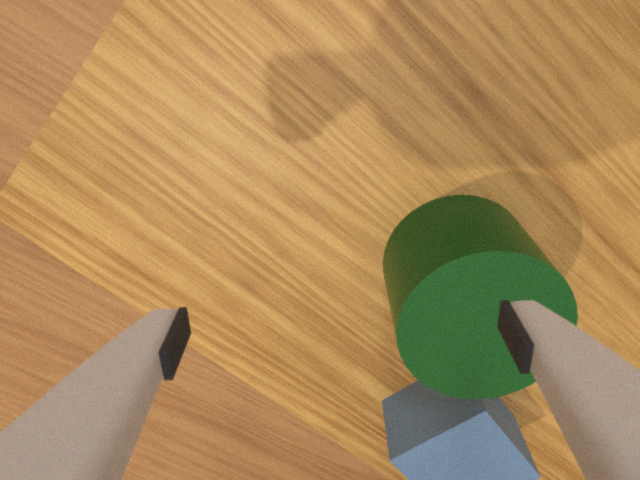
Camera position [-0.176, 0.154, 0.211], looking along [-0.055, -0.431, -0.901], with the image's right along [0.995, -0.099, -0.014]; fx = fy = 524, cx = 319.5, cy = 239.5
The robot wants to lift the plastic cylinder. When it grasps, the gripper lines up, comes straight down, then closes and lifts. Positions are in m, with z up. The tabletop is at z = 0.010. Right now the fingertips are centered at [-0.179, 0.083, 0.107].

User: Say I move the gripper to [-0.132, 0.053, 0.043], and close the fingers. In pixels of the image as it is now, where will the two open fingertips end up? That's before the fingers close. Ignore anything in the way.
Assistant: [372, 280] and [573, 275]

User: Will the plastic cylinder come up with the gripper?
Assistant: Yes

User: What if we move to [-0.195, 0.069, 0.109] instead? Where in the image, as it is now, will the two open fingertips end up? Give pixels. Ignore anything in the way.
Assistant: [135, 378] and [430, 373]

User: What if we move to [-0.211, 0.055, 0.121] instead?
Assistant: [70, 460] and [375, 456]

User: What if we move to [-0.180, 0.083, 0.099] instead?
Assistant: [193, 301] and [484, 294]

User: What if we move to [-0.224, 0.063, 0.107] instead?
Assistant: [36, 397] and [316, 393]
